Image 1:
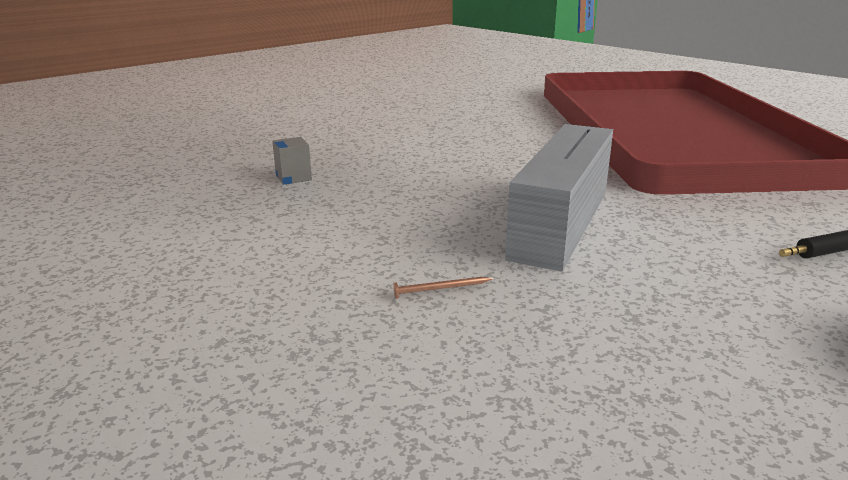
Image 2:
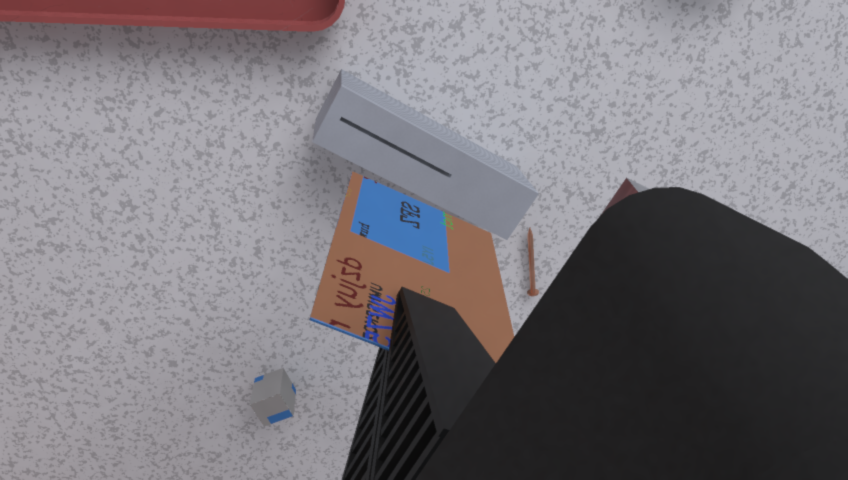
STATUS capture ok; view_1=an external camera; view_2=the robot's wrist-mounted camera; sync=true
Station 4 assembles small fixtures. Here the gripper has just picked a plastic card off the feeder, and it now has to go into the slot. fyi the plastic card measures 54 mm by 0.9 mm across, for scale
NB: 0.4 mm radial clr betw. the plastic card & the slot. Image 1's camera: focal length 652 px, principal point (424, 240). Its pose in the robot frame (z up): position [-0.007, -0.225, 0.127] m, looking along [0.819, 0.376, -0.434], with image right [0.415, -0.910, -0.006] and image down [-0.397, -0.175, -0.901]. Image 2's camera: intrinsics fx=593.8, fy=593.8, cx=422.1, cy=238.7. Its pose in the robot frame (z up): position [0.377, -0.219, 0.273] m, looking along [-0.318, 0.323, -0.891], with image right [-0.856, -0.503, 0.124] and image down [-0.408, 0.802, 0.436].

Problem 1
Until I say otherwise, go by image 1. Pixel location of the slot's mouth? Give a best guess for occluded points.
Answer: (577, 143)
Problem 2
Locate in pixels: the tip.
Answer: (586, 30)
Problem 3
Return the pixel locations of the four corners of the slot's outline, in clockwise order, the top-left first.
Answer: (587, 129), (590, 129), (567, 158), (563, 158)
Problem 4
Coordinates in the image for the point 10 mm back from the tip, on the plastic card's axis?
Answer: (586, 8)
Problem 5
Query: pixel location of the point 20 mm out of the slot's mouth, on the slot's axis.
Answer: (581, 104)
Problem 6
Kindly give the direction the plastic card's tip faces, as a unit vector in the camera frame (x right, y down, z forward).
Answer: [0.05, 0.95, 0.32]
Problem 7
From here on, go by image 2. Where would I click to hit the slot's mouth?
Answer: (397, 148)
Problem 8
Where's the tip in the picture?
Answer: (423, 203)
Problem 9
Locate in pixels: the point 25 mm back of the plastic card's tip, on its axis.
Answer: (423, 236)
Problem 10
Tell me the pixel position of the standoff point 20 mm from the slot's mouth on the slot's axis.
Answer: (401, 163)
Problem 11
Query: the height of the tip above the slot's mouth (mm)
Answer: 56.1
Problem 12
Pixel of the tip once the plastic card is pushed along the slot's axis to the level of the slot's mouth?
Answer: (407, 154)
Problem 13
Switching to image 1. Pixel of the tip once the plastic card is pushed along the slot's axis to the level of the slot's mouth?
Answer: (574, 145)
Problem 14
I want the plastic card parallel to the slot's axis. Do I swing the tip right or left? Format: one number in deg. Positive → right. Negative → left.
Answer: -4
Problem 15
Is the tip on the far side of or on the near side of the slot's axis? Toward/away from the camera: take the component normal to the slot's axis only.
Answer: Near side
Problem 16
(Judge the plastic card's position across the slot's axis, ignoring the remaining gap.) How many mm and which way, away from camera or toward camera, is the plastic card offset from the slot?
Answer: 4.8 mm toward the camera.
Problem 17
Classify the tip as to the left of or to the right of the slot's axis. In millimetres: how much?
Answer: 1.3 mm left
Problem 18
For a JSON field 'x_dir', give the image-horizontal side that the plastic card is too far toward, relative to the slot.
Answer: left
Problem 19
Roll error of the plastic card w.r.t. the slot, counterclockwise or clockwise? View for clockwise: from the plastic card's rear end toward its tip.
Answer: Counterclockwise
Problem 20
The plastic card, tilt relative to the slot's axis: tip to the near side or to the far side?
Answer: Near side
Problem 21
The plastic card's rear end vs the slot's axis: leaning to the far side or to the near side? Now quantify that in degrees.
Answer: 6° to the far side
